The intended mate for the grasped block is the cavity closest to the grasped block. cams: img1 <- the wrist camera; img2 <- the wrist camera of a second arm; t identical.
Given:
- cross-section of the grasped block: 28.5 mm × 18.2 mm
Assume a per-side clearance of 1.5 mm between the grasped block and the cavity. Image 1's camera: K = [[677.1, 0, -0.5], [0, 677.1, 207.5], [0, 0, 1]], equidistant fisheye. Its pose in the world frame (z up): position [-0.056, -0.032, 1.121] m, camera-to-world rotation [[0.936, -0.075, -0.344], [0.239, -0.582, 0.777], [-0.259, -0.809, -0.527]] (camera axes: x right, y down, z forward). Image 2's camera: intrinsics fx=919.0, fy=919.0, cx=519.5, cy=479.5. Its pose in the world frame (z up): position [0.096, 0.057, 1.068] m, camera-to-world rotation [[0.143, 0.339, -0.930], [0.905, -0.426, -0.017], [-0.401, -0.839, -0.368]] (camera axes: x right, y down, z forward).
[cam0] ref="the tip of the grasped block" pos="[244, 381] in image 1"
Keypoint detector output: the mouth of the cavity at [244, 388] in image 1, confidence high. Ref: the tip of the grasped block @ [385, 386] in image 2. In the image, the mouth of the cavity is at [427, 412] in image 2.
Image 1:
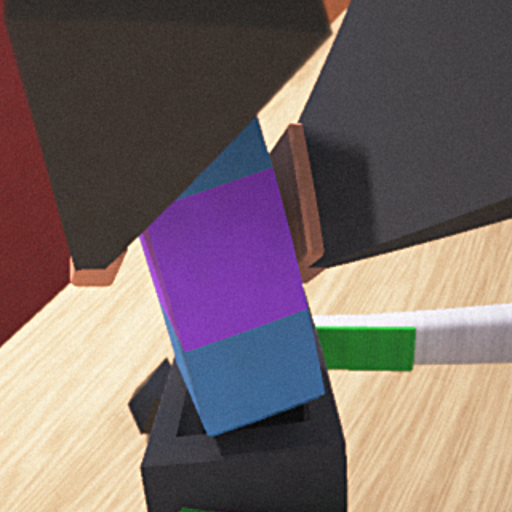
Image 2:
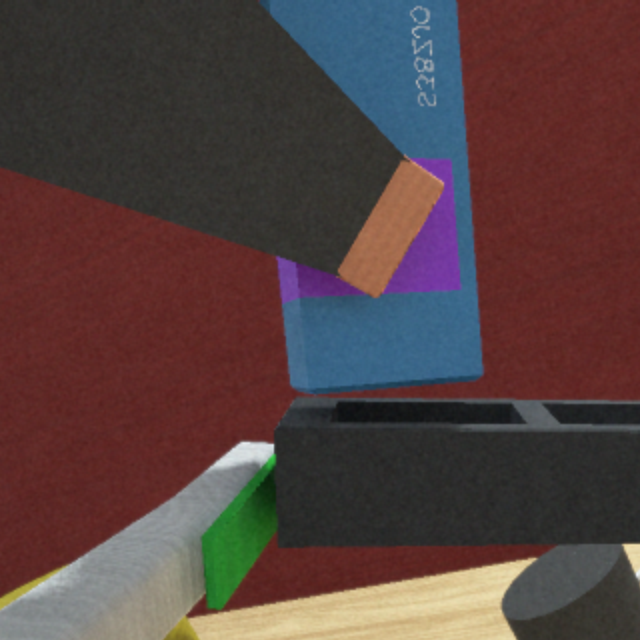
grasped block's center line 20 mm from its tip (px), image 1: [214, 269]
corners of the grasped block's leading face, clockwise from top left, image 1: [183, 365], [266, 336], [317, 398], [214, 435]
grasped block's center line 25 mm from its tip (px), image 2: [371, 233]
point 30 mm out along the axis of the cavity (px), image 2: [429, 230]
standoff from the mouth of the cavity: 4.4 mm
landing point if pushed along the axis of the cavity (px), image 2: [385, 412]
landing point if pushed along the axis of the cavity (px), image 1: [247, 405]
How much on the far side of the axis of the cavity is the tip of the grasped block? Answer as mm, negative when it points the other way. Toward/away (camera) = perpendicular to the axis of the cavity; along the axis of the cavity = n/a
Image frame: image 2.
-0.6
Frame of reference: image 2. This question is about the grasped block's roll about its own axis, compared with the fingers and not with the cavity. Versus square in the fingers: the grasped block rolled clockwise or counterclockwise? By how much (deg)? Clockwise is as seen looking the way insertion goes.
3° clockwise
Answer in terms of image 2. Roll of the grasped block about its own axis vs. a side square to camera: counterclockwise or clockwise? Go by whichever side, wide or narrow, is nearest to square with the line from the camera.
counterclockwise
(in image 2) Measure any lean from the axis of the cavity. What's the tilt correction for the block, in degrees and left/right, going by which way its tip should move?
5° left
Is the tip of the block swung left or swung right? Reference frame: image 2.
It's swung right.
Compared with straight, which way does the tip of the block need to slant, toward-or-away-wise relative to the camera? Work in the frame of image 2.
Away from the camera
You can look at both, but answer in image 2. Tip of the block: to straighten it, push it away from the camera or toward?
Away
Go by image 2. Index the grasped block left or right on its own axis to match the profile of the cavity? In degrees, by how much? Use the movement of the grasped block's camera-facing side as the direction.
15° left
